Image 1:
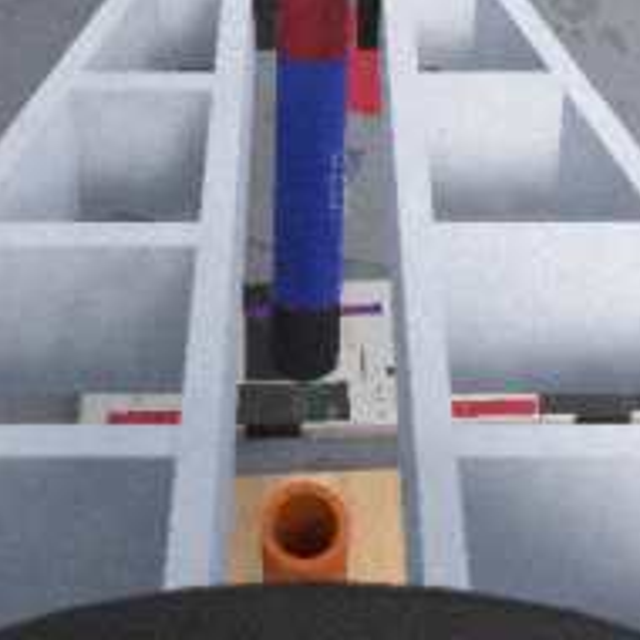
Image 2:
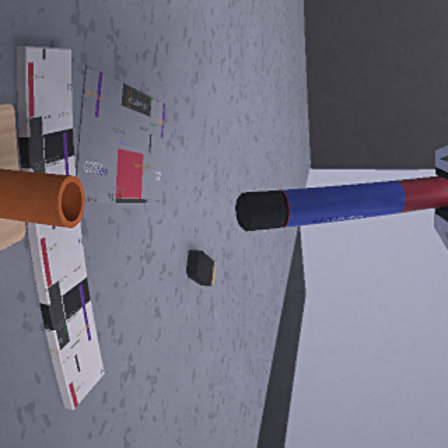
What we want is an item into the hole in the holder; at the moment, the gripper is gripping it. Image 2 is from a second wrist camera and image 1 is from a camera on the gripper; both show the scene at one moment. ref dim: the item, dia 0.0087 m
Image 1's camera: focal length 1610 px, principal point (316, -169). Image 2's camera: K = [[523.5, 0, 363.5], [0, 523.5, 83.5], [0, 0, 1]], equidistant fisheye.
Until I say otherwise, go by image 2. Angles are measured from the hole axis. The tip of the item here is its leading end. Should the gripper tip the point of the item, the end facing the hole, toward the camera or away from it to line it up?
Away from it
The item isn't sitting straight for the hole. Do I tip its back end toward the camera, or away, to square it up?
Toward
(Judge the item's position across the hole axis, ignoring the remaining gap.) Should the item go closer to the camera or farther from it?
Closer
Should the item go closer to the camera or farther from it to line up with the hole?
Closer
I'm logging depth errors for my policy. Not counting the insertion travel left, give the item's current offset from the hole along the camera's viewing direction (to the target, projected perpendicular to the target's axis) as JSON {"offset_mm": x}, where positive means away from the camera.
{"offset_mm": 1.9}
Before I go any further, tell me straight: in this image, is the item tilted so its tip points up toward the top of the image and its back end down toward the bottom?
No
